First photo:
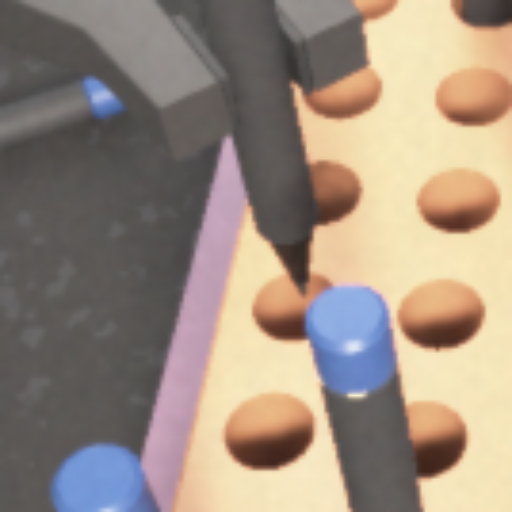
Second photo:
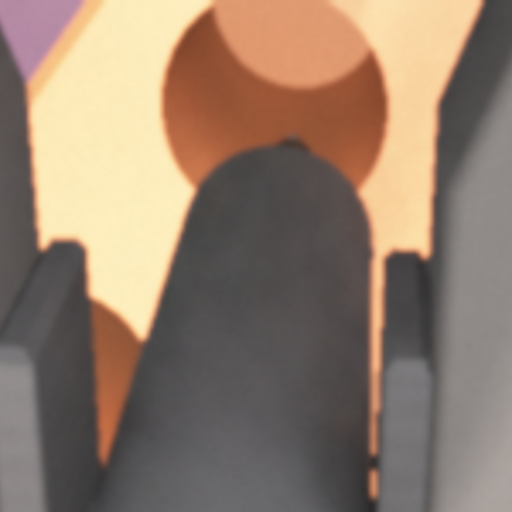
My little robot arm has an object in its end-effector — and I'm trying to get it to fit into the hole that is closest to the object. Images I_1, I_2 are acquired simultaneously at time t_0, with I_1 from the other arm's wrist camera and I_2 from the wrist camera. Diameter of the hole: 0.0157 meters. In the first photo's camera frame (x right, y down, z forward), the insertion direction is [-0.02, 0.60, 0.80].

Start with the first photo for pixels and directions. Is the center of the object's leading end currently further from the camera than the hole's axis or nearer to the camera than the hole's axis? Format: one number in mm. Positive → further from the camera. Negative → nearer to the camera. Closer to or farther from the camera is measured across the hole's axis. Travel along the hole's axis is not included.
-1

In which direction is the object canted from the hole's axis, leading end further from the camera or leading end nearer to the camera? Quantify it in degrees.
0°
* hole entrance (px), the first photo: (296, 306)
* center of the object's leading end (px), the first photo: (304, 294)
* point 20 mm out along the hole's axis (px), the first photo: (280, 239)
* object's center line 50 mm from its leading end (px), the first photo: (261, 108)
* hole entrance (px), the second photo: (274, 111)
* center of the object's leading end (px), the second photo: (293, 143)
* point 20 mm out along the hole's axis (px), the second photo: (256, 196)
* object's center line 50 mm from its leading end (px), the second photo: (244, 452)
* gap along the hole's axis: 4 mm
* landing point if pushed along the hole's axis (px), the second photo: (296, 129)
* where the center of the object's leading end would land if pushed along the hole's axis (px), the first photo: (306, 306)
